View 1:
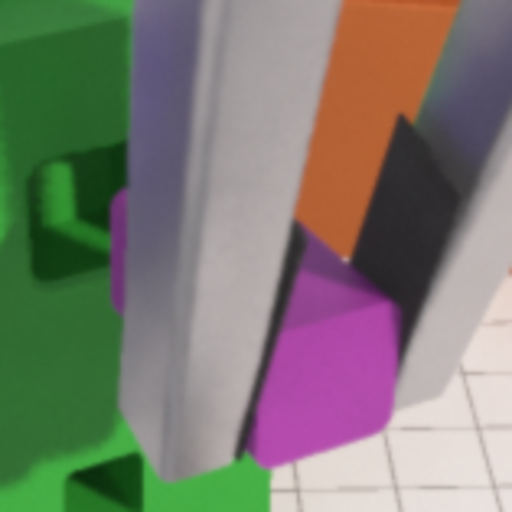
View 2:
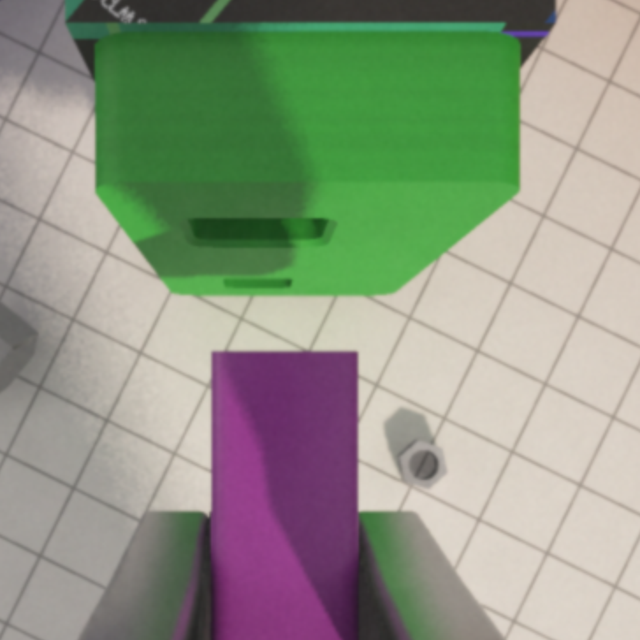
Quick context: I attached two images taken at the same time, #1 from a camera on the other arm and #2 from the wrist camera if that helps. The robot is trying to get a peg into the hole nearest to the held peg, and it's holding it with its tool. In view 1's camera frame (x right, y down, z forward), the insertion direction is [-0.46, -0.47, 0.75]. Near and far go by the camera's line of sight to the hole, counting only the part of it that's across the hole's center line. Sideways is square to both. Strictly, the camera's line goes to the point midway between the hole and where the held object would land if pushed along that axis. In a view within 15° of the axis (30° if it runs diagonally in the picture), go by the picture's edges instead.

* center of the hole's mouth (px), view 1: (95,214)
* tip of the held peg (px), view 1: (176,239)
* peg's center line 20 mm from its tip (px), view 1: (251,311)
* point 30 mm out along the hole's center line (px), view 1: (198,318)
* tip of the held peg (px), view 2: (282,354)
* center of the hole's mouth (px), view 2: (258,233)
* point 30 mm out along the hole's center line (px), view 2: (258,443)
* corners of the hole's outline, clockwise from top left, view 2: (184,219), (332,219), (321,246), (195,246)
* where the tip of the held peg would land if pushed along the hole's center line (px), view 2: (282,227)
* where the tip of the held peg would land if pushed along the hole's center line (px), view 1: (117,181)

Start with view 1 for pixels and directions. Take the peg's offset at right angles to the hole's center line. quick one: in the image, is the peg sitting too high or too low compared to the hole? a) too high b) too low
a

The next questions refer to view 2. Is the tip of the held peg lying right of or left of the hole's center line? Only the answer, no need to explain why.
right
